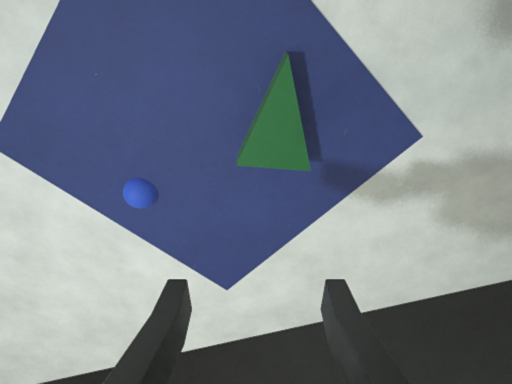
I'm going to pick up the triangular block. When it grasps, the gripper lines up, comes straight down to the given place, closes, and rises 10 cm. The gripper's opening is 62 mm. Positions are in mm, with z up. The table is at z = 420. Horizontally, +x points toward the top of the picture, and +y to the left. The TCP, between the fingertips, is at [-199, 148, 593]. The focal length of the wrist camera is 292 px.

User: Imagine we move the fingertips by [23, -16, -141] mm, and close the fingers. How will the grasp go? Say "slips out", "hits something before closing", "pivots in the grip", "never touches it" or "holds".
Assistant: never touches it

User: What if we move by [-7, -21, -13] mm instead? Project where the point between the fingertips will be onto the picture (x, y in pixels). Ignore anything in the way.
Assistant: [296, 283]

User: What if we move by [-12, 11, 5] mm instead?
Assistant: [232, 322]

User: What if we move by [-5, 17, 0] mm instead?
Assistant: [220, 302]

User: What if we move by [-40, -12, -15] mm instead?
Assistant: [276, 321]

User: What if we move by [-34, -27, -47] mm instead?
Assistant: [296, 272]

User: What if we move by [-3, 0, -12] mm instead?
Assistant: [256, 280]

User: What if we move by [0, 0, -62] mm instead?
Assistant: [256, 217]
